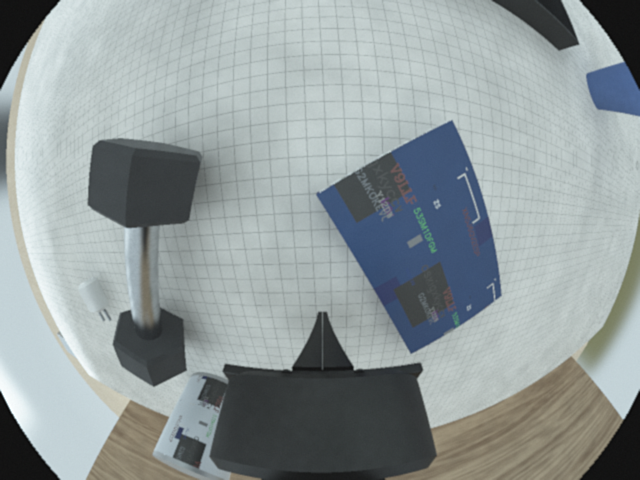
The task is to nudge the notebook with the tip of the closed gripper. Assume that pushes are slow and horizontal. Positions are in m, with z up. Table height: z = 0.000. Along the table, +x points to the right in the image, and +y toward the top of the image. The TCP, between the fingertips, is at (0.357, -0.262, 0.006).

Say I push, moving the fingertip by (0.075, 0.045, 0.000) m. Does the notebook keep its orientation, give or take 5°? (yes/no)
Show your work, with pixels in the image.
The push goes from (322, 314) to (436, 252).
In the image, it goes mostly right.
The center of mass is at (434, 254).
The push's line passes through the center of mass.
Pushing right, through the center of mass, slides it with almost no turn.
Answer: yes

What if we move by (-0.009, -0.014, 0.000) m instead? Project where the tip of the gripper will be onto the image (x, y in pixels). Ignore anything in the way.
(309, 329)
